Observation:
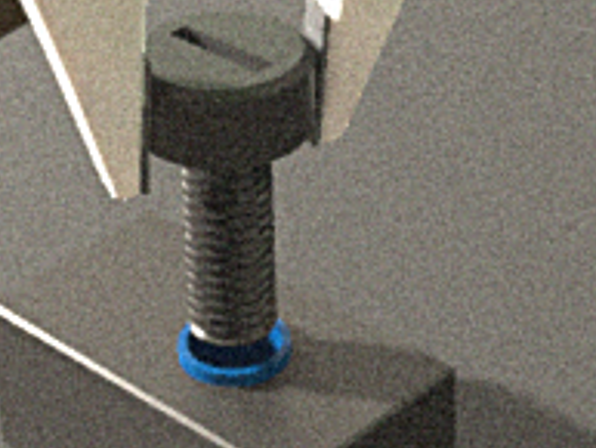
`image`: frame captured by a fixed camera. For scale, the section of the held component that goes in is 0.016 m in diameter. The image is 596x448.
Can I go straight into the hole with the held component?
Yes. It's lined up and straight, so slide it straight in.
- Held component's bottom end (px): [233, 322]
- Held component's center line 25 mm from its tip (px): [227, 201]
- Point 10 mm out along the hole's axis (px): [231, 293]
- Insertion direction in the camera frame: [0.05, 0.88, 0.47]
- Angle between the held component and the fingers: 12°
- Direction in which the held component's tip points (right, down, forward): [0.04, 0.88, 0.46]

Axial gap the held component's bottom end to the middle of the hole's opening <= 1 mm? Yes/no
No
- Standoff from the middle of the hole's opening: 4.2 mm
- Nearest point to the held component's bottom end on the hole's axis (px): [233, 320]
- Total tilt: 1°
